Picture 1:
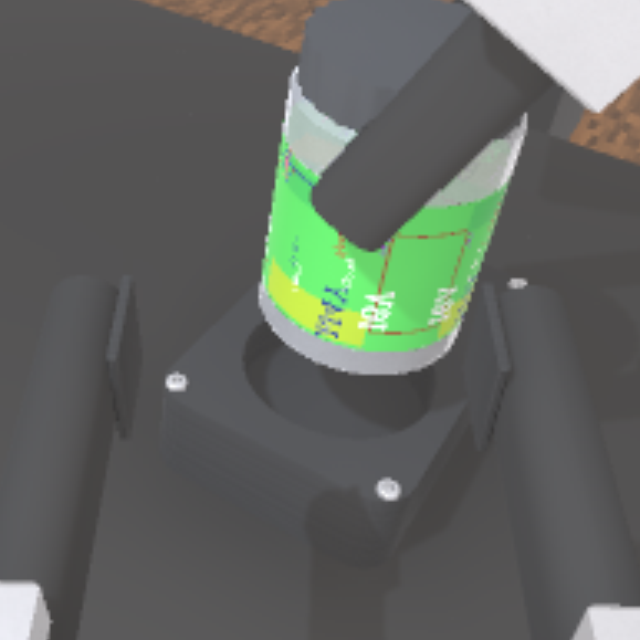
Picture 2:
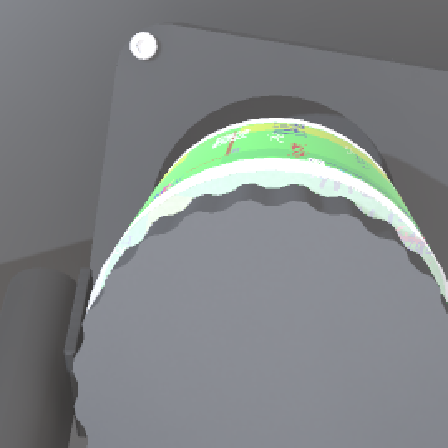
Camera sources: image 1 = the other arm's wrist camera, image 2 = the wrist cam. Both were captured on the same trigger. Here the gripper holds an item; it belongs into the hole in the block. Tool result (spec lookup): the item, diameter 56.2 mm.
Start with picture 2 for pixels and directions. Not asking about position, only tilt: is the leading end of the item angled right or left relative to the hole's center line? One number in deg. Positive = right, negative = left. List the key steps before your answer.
Leading end at (273, 250)
50 mm back along its center line: (270, 323)
If it were straight, that would be at (280, 322)
The difference has a component of 10.1 px left
At about 6.1 px/mm, that's 10.1 / 6.1 = 1.7 mm
Its rear end leans asin(1.7 / 50) = 2° that way, so its leading end points right
So: 2

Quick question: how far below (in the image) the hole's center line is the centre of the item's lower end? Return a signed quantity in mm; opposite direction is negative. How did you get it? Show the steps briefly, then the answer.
Leading end at (273, 250), hole at (272, 222)
Gap along the axis ≈ 22.7 mm
Pushed straight in, it lands at (271, 227)
Its miss has a component of 5.1 px down in the image
Scale that way ≈ 4.17 px/mm
Offset = 5.1 / 4.17 = 1.2 mm
So: 1.2
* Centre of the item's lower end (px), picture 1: (357, 309)
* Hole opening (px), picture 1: (339, 366)
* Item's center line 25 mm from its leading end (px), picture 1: (374, 238)
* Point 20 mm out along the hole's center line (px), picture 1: (351, 315)
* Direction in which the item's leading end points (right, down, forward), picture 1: [-0.09, 0.74, 0.66]
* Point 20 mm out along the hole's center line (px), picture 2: (274, 241)
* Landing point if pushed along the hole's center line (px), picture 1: (343, 368)

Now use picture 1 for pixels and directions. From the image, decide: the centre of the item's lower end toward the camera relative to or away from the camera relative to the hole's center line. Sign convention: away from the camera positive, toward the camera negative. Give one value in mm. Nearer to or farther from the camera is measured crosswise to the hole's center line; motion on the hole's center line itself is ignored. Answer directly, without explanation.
-0.4
